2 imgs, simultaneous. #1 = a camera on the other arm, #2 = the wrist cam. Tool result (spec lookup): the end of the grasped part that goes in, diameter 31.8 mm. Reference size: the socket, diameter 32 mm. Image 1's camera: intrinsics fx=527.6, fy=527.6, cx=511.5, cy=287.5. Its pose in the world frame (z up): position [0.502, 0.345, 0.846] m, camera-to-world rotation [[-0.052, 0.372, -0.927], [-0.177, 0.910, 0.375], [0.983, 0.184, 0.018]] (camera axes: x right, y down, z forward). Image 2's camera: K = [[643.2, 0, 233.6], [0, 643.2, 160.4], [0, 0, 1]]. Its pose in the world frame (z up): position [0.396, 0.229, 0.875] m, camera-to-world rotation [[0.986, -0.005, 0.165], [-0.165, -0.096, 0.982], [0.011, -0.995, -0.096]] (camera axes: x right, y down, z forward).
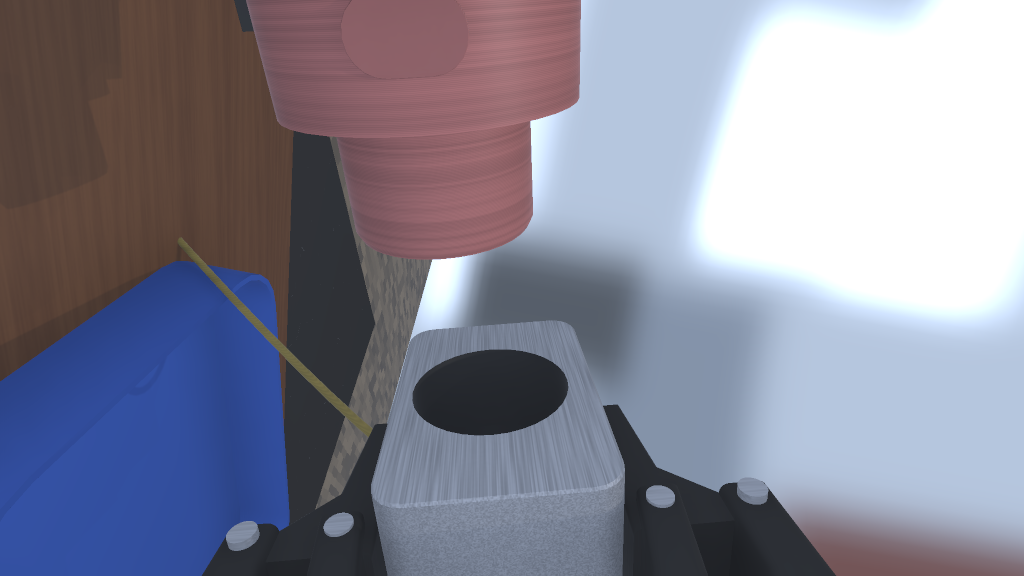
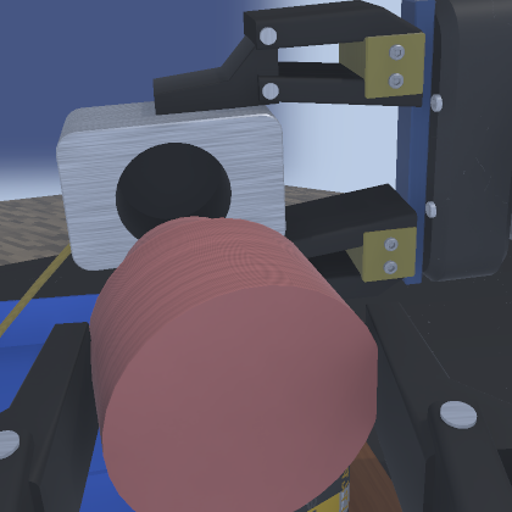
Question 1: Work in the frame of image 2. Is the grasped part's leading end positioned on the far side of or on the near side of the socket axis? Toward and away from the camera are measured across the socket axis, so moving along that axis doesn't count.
Far side

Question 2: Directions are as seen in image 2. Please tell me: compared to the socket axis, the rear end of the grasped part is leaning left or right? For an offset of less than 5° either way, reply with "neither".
Right

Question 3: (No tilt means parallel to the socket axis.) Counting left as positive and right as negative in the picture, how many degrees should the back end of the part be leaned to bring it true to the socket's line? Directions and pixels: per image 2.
8°
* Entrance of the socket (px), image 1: (490, 386)
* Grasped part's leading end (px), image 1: (446, 222)
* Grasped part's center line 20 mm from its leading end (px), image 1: (433, 108)
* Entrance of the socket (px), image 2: (174, 197)
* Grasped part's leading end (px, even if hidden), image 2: (186, 278)
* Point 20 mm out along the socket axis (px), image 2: (180, 228)
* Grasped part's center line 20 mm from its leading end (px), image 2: (208, 325)
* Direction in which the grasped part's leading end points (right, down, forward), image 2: [-0.29, -0.31, 0.91]
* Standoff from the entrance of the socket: 35.1 mm
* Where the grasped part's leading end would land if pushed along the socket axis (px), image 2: (174, 215)
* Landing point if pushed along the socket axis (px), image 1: (464, 387)

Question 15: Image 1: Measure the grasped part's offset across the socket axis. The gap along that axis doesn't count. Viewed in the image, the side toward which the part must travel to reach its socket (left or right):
Right

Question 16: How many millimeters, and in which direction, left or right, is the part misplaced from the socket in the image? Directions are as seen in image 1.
5.4 mm, left
